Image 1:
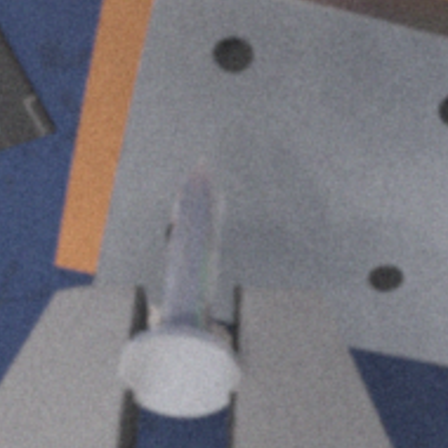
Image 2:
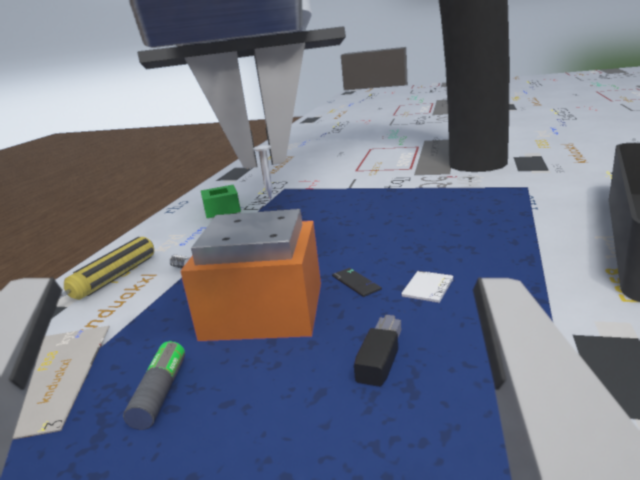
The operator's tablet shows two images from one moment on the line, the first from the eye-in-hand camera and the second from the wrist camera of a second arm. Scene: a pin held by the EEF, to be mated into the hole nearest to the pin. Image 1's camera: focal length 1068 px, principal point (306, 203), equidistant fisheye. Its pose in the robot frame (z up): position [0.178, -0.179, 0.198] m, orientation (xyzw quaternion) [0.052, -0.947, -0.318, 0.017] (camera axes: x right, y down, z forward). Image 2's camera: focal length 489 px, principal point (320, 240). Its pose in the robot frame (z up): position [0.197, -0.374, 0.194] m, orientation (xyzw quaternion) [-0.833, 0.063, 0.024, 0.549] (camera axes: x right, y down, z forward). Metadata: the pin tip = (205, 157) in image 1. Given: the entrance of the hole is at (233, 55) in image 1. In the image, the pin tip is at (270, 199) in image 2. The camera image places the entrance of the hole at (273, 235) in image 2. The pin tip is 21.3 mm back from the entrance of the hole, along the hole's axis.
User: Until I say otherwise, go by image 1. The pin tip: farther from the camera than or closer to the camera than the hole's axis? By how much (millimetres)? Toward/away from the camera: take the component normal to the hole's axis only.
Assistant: closer, 0.3 mm
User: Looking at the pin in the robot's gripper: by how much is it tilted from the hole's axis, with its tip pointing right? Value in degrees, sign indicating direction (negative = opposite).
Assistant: -0.3
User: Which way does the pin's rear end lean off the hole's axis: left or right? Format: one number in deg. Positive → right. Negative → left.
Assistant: 0.3
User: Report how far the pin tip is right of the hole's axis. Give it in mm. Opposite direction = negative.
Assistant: -1.5
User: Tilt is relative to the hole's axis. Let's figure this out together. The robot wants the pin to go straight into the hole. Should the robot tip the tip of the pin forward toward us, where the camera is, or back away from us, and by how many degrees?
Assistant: Back away from us, 1.9 degrees.
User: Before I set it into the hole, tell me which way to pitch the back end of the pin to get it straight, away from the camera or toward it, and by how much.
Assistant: Toward the camera by 1.9°
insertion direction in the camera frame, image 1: [0.00, -0.60, 0.80]
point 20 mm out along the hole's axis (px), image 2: (268, 202)
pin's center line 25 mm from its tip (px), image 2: (263, 154)
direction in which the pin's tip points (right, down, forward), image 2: [0.12, 0.92, 0.37]
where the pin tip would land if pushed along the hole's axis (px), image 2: (276, 235)
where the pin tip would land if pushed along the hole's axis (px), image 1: (220, 51)
